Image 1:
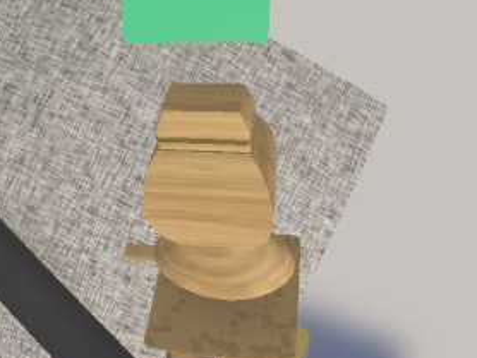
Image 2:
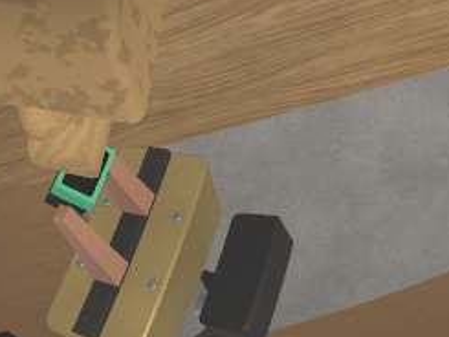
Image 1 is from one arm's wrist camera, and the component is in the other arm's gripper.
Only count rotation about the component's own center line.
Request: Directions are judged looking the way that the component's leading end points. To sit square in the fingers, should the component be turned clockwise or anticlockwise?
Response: anticlockwise
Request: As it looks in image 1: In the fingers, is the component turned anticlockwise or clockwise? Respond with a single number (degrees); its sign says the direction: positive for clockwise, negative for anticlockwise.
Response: -16
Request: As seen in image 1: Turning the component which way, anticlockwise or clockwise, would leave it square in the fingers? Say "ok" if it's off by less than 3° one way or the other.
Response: clockwise
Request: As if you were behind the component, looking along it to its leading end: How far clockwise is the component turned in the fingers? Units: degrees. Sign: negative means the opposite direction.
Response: 16
